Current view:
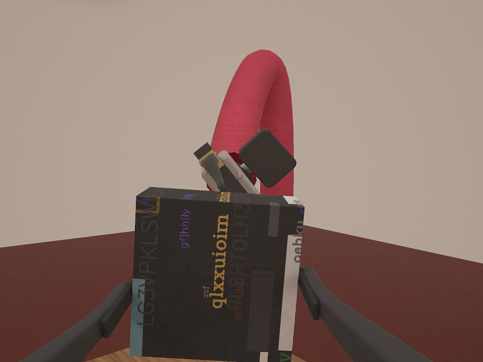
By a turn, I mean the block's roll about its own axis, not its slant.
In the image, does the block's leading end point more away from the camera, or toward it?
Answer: Away
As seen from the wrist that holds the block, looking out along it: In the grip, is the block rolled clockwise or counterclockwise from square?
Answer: Clockwise
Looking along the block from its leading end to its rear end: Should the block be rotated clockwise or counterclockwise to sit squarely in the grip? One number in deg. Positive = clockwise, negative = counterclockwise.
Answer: +8.6
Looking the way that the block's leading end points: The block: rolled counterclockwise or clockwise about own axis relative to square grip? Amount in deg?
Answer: Clockwise, 8.6°
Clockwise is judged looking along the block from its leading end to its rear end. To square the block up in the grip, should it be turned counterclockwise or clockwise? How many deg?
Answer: Clockwise, 8.6°
